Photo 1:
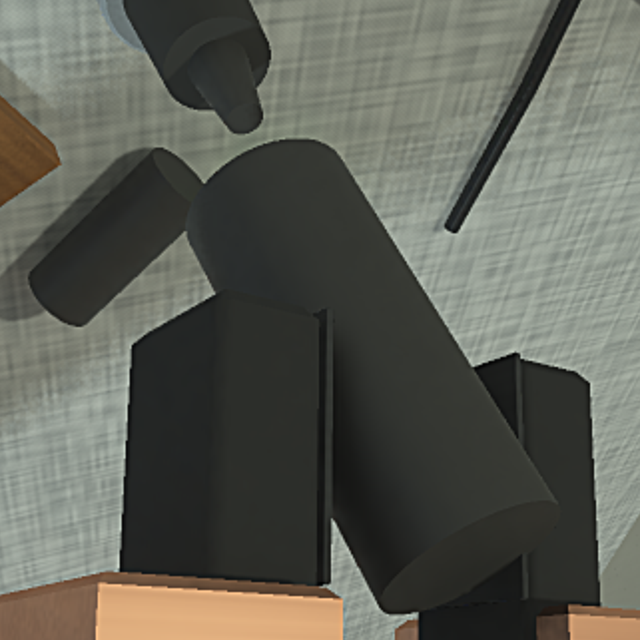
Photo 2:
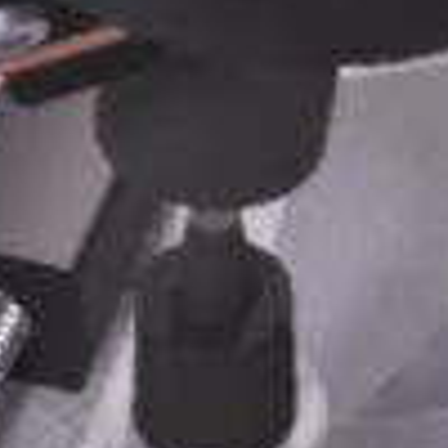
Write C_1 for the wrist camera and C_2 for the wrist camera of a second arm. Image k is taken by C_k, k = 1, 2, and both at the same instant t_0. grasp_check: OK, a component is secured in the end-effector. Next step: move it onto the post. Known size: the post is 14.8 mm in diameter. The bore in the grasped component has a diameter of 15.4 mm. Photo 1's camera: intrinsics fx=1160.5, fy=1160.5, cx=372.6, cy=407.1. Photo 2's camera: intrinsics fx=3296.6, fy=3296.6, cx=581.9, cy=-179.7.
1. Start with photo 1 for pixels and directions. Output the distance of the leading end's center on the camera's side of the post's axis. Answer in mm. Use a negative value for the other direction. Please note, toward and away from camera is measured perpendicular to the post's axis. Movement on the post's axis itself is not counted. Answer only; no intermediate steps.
-0.6

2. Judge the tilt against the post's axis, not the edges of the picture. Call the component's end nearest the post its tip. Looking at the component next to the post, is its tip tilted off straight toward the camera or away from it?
Its tip is tilted off toward the camera.

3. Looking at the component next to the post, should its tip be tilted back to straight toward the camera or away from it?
Its tip should be tilted back away from the camera.
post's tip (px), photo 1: [245, 119]
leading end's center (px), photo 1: [266, 202]
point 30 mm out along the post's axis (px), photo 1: [341, 310]
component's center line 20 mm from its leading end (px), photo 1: [346, 342]
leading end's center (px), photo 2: [210, 128]
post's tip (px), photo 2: [214, 212]
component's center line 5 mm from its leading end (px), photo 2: [217, 83]
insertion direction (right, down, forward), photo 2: [-0.07, 0.77, 0.64]
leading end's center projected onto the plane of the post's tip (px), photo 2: [210, 231]
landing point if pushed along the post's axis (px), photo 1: [230, 130]
